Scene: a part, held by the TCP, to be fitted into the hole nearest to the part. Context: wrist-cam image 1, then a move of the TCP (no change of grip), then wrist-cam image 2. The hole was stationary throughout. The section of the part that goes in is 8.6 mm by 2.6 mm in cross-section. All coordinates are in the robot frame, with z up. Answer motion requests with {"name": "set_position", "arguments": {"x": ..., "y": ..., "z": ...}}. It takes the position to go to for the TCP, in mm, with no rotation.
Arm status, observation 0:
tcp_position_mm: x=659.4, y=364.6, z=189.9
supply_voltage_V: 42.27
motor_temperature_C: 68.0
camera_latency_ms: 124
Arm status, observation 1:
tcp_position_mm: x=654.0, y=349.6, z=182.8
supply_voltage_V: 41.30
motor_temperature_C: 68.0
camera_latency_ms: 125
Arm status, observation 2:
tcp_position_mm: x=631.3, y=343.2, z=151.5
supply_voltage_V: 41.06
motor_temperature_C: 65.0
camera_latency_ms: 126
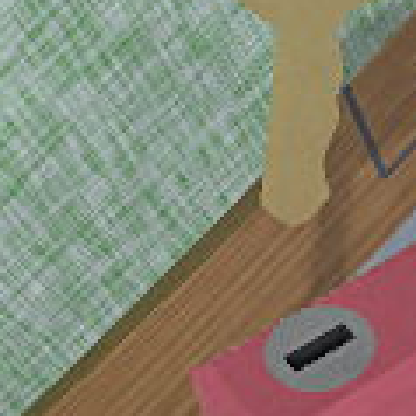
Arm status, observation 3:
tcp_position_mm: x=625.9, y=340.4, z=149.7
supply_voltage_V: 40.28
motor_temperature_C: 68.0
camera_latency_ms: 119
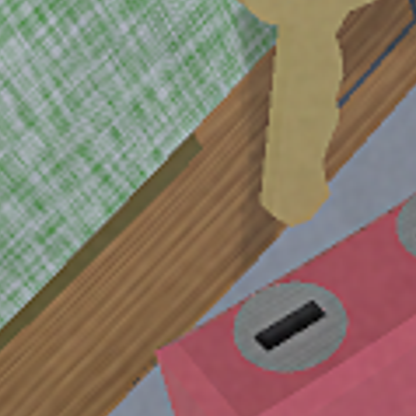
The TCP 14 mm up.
{"name": "set_position", "arguments": {"x": 625.9, "y": 340.4, "z": 163.7}}
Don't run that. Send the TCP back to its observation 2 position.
{"name": "set_position", "arguments": {"x": 631.3, "y": 343.2, "z": 151.5}}
